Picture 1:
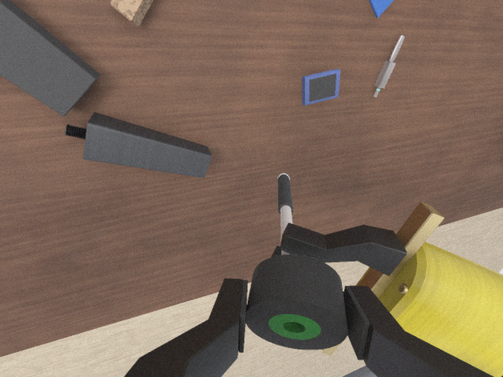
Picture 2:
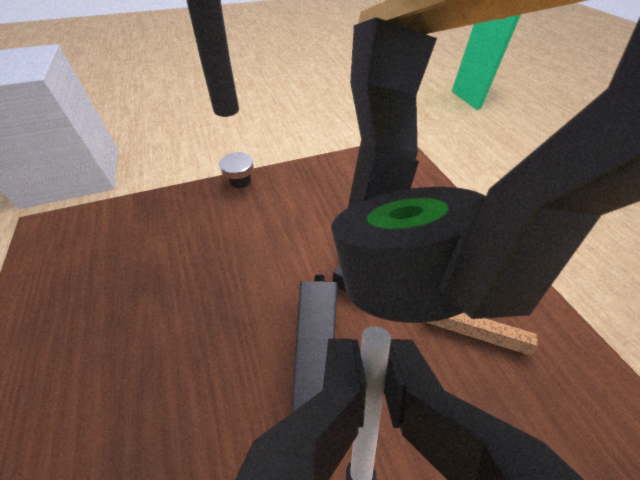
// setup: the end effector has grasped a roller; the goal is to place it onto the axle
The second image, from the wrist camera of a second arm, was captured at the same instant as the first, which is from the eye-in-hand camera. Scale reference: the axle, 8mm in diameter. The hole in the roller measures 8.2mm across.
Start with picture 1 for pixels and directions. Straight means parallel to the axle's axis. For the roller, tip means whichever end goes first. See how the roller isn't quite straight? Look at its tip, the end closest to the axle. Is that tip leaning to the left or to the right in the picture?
Right
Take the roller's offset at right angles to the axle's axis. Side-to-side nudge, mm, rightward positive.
-2.4 mm
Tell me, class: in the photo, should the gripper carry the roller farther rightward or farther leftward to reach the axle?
It should carry it farther leftward.
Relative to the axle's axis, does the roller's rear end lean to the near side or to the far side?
far side
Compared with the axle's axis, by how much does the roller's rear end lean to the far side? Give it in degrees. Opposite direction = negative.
13
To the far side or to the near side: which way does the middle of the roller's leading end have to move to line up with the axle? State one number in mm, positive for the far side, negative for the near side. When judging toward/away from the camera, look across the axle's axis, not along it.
8.9
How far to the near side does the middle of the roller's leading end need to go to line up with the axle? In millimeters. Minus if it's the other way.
-8.9
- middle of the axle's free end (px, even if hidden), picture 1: [289, 269]
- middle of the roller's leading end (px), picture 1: [295, 281]
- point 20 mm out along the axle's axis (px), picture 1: [291, 301]
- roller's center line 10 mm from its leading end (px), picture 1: [295, 303]
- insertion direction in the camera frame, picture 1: [0.09, -0.40, 0.91]
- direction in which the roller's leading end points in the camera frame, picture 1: [0.18, -0.59, 0.79]
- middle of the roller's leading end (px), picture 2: [414, 278]
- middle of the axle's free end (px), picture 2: [376, 335]
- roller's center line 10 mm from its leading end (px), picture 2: [410, 245]
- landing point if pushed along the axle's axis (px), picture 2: [406, 331]
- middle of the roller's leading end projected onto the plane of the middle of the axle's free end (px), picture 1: [293, 254]
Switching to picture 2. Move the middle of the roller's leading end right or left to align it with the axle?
left
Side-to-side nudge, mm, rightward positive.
-8.0 mm
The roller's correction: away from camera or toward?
Toward the camera.
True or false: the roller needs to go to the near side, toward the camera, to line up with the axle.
True
